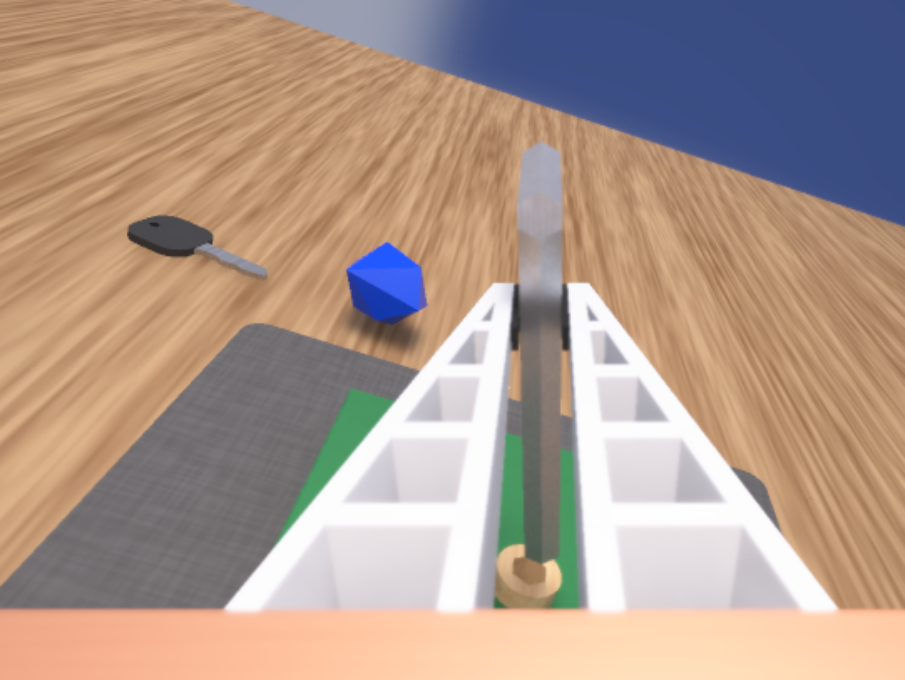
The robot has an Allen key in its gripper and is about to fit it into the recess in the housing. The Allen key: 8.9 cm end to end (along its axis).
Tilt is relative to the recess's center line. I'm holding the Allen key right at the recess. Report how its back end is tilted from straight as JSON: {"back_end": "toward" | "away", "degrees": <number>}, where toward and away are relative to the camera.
{"back_end": "toward", "degrees": 7}

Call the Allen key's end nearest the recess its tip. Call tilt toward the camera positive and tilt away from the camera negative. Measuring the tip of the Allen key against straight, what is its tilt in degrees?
-7°

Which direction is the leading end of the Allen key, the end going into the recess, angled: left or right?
right

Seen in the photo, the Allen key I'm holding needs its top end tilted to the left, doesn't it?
No

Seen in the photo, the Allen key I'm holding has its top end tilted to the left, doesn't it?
Yes

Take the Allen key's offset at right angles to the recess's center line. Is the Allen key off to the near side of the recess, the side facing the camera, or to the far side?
near

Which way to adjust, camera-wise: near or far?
Far.

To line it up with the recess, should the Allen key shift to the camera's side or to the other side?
the other side
